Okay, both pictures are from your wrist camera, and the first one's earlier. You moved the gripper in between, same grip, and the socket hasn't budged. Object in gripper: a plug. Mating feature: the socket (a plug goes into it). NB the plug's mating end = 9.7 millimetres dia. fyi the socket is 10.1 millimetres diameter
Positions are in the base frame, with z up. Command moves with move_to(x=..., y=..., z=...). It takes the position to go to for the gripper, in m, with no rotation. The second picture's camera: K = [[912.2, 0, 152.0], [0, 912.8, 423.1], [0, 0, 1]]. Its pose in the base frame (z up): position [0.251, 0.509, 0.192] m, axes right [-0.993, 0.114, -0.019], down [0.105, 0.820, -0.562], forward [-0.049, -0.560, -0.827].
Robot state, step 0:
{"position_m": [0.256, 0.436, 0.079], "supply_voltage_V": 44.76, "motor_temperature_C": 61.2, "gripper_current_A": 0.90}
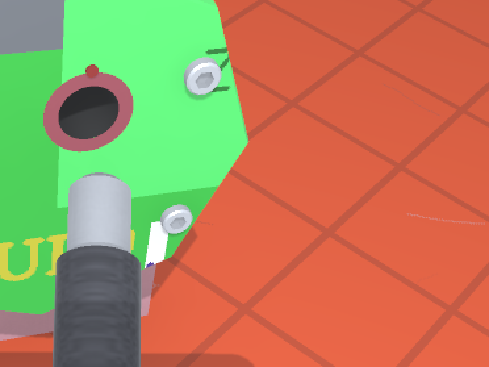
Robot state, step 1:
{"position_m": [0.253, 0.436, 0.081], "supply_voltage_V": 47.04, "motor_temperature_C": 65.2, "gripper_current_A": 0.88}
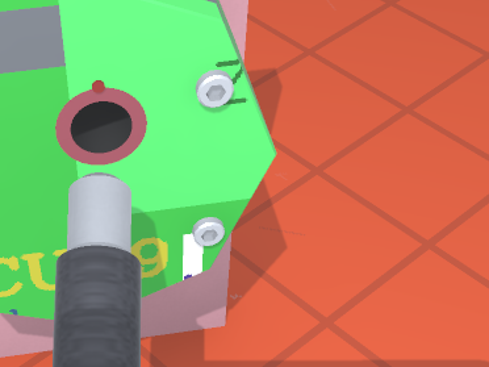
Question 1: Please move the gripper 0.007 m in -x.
move_to(x=0.246, y=0.436, z=0.081)

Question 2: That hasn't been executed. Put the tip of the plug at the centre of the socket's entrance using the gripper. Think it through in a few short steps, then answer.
Now at [0.253, 0.436, 0.081]
Move by [-0.001, -0.013, 0.001]
x: 0.253 - 0.001 = 0.252
y: 0.436 - 0.013 = 0.423
z: 0.081 + 0.001 = 0.082
=> move_to(x=0.252, y=0.423, z=0.082)

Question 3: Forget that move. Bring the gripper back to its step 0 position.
move_to(x=0.256, y=0.436, z=0.079)
